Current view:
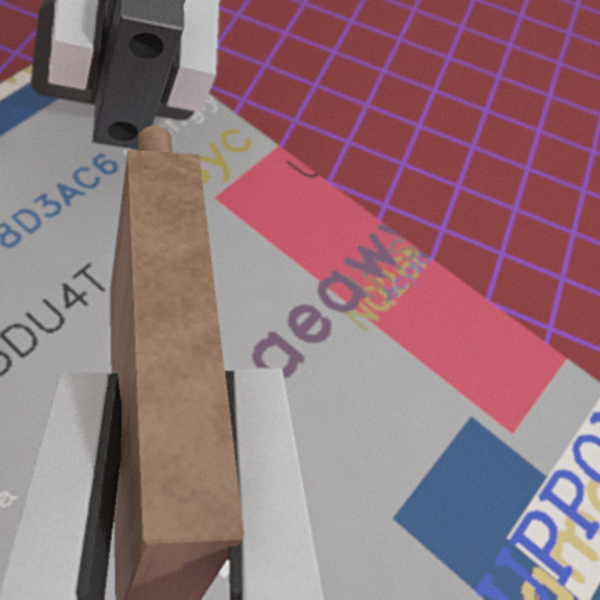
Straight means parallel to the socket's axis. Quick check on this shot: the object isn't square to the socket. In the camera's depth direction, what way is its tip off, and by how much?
Away from the camera, 7°

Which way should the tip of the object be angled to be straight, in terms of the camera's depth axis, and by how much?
Toward the camera, 7°

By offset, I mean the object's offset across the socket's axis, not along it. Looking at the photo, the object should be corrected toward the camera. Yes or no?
Yes

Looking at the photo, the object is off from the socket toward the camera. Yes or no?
No

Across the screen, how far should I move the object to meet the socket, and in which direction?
3.3 mm to the left

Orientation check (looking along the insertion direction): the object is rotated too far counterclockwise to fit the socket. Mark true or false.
True

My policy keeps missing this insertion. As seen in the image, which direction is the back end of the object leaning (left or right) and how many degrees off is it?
Right, 3 degrees

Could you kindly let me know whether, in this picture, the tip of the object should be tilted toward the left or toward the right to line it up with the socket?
The tip should be tilted toward the right.

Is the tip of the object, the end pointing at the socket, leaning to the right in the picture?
No

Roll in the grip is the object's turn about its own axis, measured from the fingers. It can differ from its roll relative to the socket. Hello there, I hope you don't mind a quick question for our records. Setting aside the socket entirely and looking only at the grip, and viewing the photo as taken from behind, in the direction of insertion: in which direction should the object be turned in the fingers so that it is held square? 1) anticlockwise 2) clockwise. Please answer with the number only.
1
